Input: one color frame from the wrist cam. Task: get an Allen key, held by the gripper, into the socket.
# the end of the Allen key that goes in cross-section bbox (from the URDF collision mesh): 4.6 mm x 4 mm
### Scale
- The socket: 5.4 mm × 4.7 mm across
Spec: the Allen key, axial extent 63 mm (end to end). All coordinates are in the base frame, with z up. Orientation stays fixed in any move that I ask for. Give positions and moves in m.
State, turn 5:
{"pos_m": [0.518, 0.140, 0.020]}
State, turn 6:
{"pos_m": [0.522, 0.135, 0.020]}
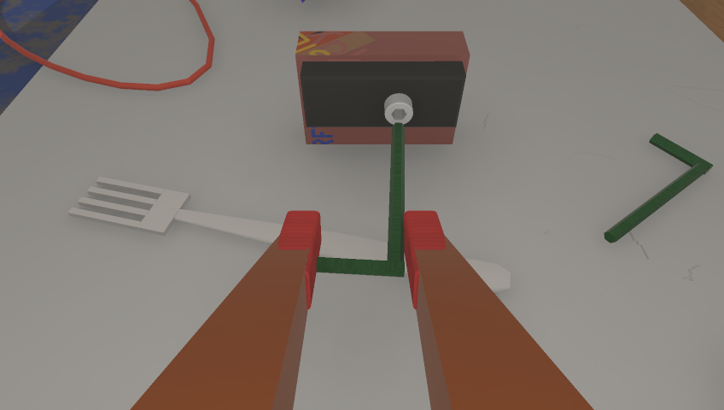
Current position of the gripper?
[0.522, 0.135, 0.020]
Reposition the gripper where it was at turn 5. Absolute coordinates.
[0.518, 0.140, 0.020]
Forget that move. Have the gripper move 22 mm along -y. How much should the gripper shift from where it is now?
[0.000, -0.022, 0.000]
